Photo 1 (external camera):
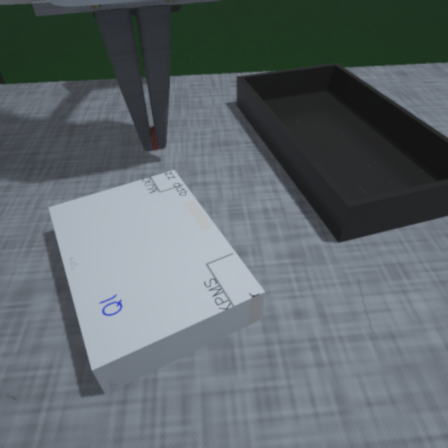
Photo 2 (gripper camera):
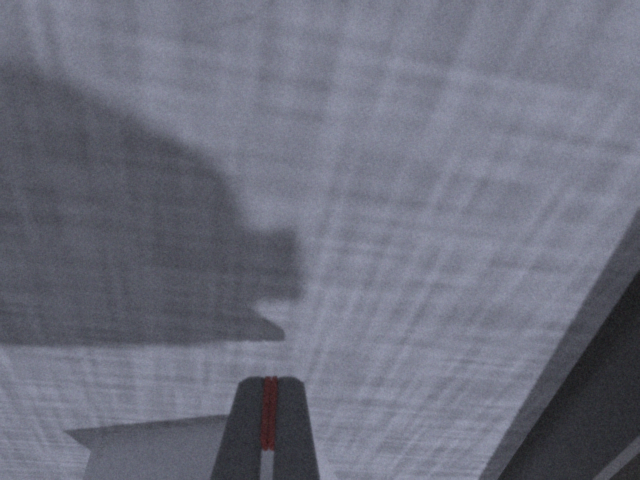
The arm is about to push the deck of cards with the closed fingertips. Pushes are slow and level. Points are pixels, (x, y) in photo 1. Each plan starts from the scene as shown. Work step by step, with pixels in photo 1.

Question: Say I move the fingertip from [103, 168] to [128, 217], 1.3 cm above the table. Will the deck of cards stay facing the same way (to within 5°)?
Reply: Center of mass: [147, 258]
The line of the push goes through the center of mass.
That leaves almost no lever to turn it.
Answer: Yes.

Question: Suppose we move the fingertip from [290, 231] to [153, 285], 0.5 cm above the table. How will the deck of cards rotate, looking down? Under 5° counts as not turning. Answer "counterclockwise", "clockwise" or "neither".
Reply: Center of mass: [147, 258]
Looking along the push, its line passes 1.3 cm left of the center of mass.
Pushing on the left turns it clockwise.
Answer: clockwise
